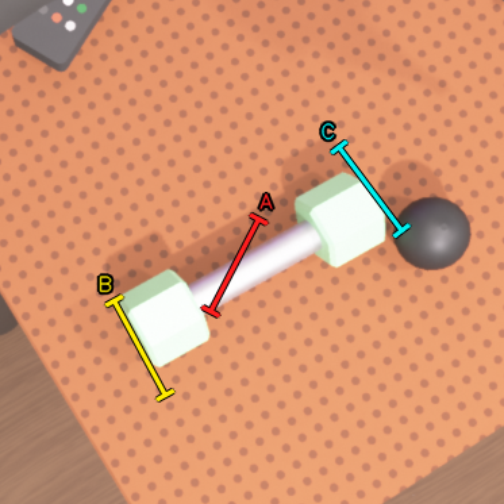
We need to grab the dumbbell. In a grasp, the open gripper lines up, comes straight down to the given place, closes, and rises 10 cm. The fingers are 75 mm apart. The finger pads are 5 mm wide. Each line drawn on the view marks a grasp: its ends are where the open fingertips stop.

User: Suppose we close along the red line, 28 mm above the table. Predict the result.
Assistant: A finger hits the dumbbell on the way in.
